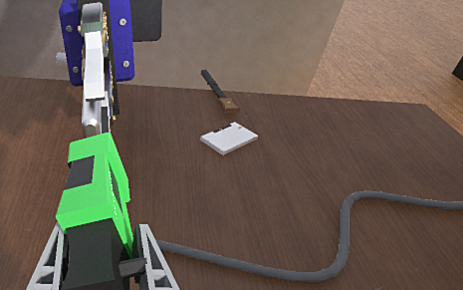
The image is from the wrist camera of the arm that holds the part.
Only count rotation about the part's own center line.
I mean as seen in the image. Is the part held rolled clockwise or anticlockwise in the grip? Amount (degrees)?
anticlockwise, 21 degrees

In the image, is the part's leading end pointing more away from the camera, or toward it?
away

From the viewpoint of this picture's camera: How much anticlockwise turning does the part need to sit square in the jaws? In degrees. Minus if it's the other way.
-21

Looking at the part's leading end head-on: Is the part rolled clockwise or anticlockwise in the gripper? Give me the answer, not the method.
clockwise

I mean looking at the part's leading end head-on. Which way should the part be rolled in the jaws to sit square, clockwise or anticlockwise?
anticlockwise
